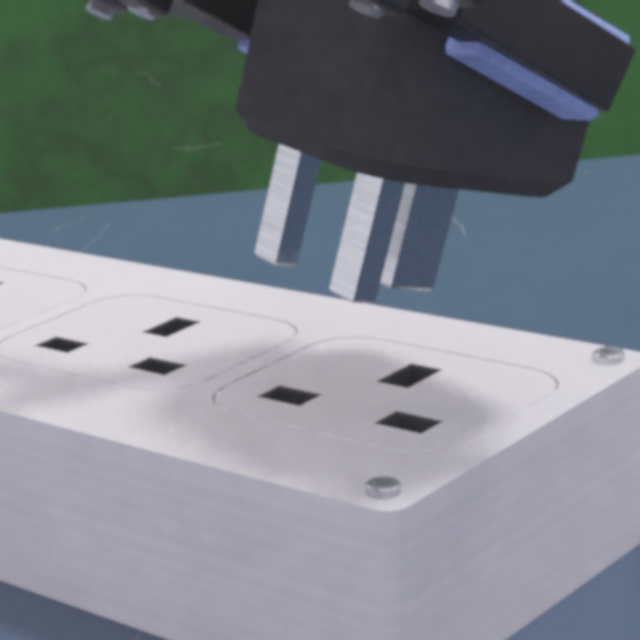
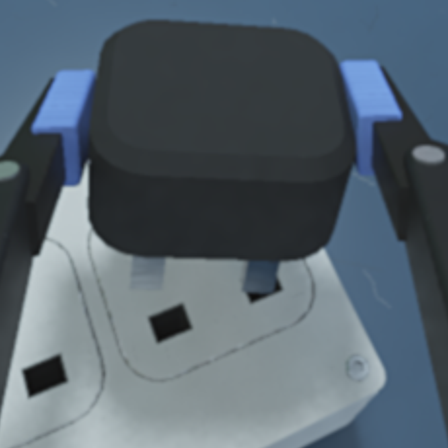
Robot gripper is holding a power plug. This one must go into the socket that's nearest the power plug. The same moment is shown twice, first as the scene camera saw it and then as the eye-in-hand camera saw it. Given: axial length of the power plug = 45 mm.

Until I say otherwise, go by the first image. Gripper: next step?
Tilt the power plug's tail end 13.9° to the left and 7.4° toward the viewer, pivoting on its lower end. Roll it 22.7° anticlockwise, as seen from its tail end. Shift the power plug 3 mm to the right. Then slide it straight in.
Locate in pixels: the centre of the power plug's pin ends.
(363, 283)
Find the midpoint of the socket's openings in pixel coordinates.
(382, 389)
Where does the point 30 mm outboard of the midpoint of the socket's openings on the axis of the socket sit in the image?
(382, 204)
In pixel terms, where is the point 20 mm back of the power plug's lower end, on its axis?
(395, 155)
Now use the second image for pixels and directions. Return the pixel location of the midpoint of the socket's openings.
(200, 263)
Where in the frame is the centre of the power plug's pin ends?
(201, 243)
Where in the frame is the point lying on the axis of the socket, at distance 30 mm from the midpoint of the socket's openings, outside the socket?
(211, 207)
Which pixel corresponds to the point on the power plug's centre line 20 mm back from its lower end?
(211, 178)
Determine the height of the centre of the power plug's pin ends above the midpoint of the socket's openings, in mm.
18
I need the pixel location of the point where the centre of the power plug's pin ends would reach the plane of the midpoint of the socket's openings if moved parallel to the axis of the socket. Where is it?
(195, 274)
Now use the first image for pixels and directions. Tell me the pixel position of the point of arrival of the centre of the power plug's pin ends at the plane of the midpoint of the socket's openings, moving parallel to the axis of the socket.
(364, 391)
